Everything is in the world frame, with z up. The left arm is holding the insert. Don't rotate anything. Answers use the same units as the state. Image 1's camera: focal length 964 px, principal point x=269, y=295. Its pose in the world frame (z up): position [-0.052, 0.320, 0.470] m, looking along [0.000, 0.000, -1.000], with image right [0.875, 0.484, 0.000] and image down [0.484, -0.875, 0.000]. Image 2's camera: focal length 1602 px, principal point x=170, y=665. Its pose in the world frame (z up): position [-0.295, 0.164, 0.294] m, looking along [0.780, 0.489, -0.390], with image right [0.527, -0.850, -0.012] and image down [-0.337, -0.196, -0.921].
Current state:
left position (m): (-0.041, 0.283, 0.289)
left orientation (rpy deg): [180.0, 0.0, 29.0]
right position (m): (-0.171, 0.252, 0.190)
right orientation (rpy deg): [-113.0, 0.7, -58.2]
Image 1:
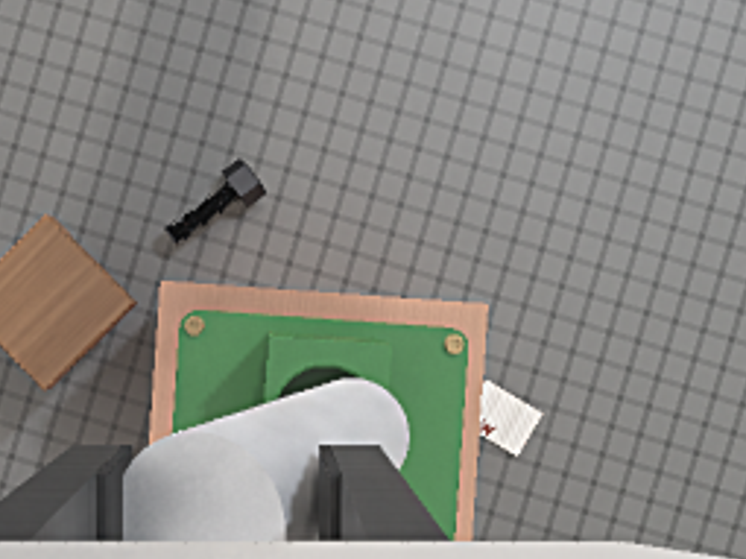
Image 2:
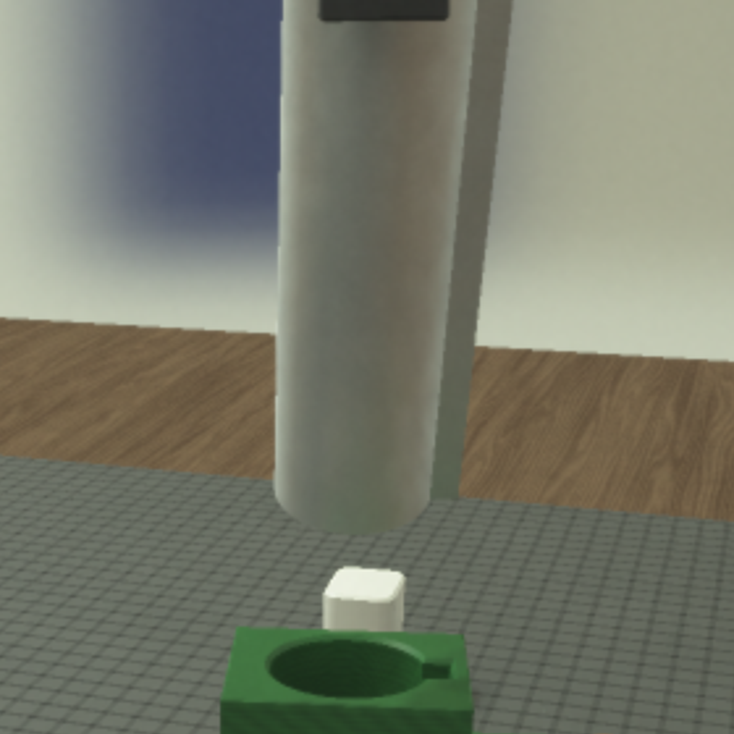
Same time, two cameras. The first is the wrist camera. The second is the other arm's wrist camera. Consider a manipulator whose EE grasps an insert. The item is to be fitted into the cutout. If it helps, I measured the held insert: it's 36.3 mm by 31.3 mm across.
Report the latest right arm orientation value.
[-113.0, 0.7, -58.2]
